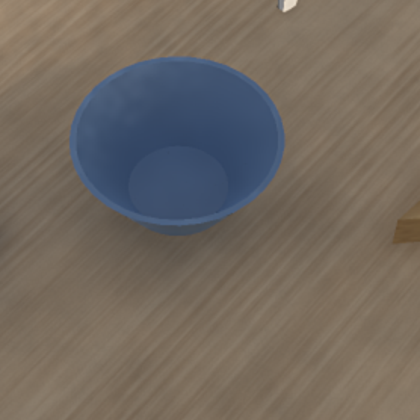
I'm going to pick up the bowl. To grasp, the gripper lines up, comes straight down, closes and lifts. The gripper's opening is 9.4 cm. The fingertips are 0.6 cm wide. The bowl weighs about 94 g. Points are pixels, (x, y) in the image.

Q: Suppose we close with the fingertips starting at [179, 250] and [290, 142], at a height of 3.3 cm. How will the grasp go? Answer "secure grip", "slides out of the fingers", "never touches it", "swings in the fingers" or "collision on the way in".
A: slides out of the fingers
